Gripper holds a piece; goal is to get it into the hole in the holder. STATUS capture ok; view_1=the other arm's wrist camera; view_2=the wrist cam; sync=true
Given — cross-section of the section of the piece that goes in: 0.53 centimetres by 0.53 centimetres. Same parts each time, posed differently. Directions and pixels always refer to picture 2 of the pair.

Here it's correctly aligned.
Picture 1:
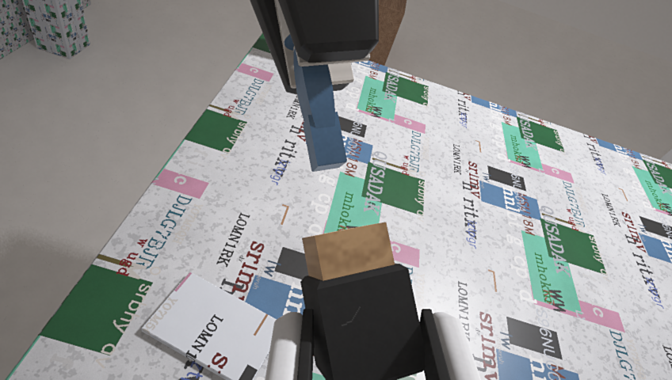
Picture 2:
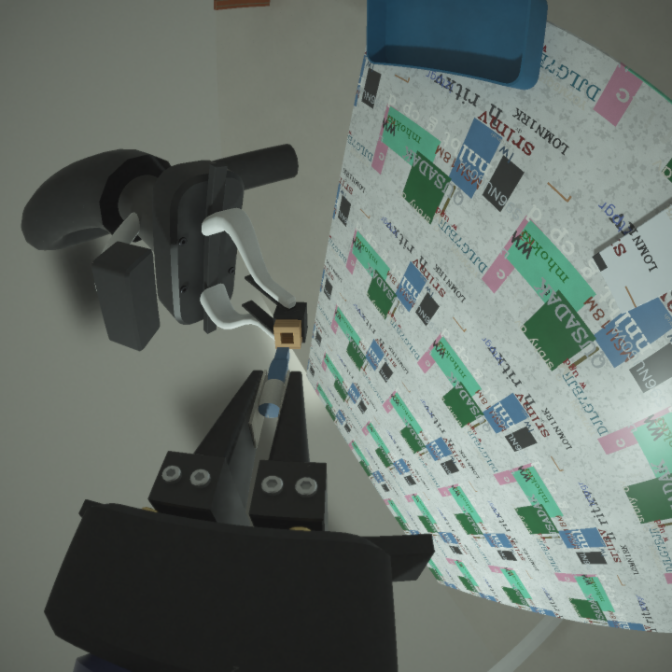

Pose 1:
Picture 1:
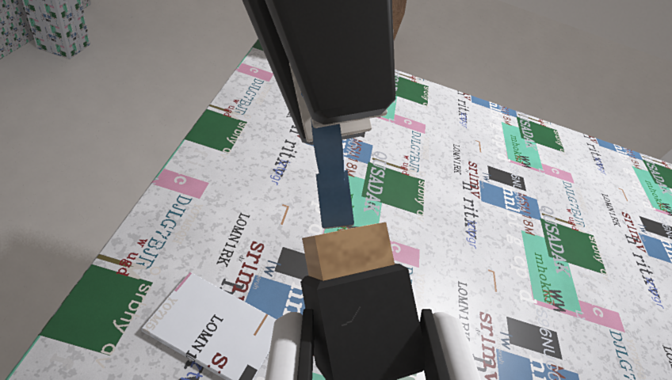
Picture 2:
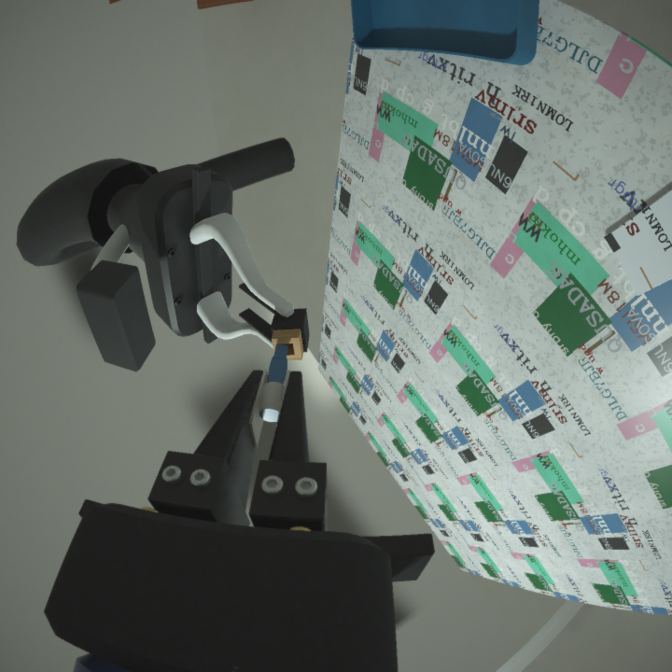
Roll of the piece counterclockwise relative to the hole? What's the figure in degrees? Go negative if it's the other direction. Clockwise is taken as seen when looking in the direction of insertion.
-17

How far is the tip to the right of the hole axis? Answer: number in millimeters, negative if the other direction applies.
-2.4

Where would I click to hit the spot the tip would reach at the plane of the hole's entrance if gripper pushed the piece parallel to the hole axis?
x=281, y=348

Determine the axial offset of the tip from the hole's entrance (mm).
0.7 mm

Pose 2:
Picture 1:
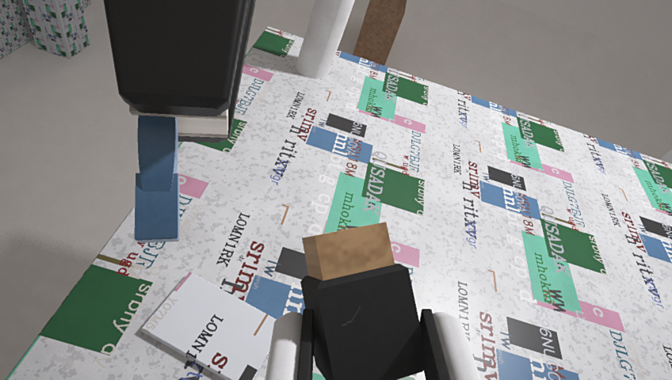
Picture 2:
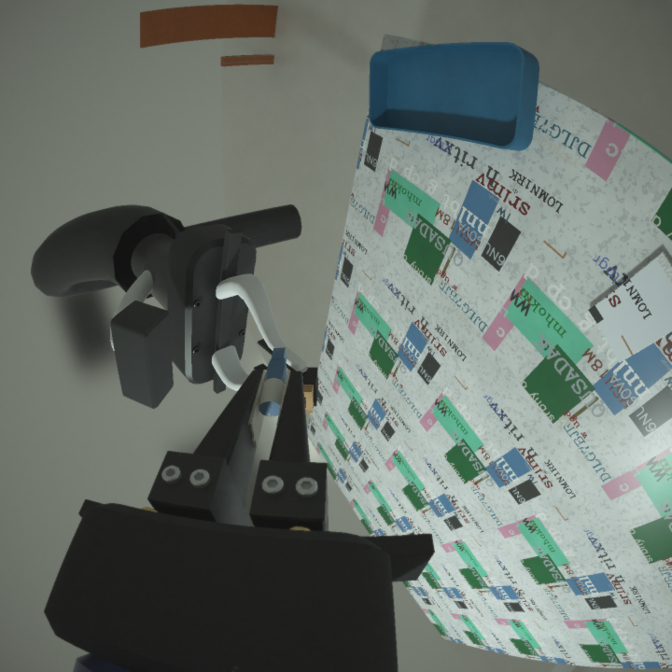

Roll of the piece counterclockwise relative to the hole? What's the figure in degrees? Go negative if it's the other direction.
+5

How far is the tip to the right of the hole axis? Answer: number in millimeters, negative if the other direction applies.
-14.7

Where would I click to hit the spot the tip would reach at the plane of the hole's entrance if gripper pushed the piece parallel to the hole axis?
x=281, y=349

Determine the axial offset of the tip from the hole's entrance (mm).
3.5 mm

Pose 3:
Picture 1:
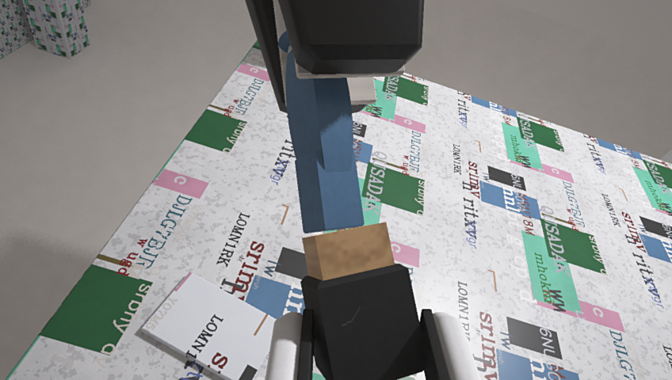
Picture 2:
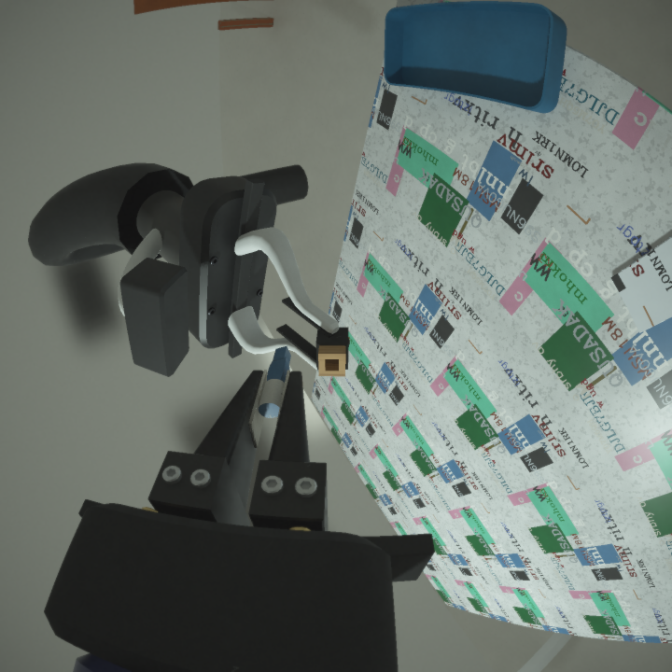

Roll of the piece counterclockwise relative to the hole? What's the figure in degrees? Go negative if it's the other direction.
+17

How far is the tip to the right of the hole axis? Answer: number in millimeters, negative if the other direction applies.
-22.2

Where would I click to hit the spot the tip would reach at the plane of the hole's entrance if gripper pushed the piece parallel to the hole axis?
x=283, y=351

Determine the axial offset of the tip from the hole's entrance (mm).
0.4 mm
